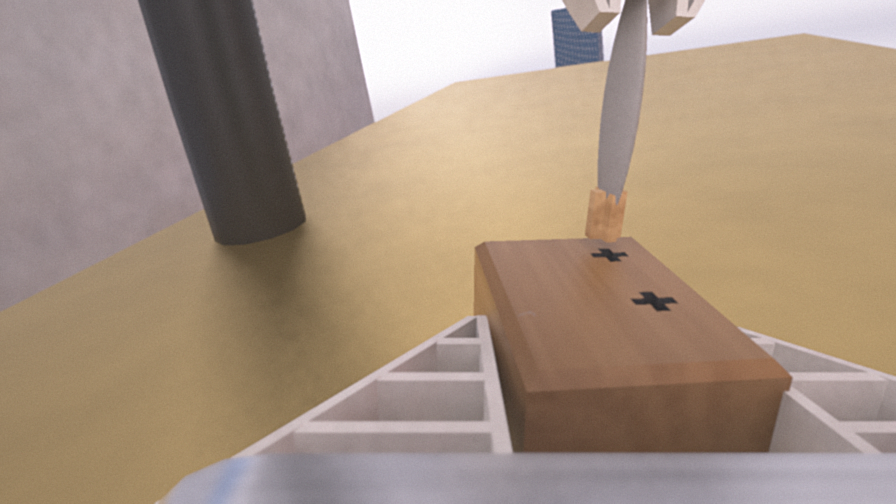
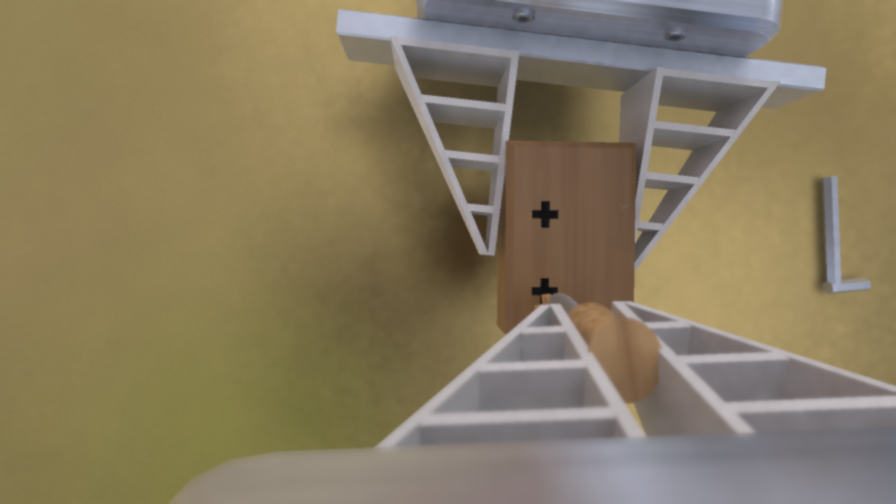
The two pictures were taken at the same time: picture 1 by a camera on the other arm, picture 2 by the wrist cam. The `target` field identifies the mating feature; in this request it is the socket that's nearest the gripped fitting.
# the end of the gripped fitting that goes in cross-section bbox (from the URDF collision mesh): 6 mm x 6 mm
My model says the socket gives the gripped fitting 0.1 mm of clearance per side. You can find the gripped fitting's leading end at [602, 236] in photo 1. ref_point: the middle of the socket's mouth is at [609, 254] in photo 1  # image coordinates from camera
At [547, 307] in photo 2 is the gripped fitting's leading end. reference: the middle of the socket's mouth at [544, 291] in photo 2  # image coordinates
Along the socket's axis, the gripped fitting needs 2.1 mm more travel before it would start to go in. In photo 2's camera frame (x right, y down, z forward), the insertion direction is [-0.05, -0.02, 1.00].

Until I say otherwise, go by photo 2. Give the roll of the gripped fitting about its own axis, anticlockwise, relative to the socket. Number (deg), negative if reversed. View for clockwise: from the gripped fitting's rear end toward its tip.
9
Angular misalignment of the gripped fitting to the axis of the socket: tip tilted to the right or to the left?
Right
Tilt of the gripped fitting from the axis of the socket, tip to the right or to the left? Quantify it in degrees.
2° right
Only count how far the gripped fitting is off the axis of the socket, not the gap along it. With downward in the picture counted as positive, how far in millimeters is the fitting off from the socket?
+3.5 mm
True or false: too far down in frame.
True
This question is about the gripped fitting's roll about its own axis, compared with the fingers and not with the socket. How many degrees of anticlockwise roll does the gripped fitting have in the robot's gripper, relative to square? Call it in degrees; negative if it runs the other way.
7
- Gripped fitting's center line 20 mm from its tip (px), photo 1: [618, 120]
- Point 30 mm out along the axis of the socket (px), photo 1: [628, 70]
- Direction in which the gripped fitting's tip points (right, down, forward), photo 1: [-0.04, 0.94, 0.35]
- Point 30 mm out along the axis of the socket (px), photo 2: [580, 307]
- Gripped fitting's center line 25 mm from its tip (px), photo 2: [571, 324]
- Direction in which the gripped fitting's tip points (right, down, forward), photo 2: [-0.01, -0.02, 1.00]
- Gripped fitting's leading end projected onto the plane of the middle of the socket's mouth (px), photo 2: [545, 306]
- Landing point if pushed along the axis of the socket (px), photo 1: [601, 247]
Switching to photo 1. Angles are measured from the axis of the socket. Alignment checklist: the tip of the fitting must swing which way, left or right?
right
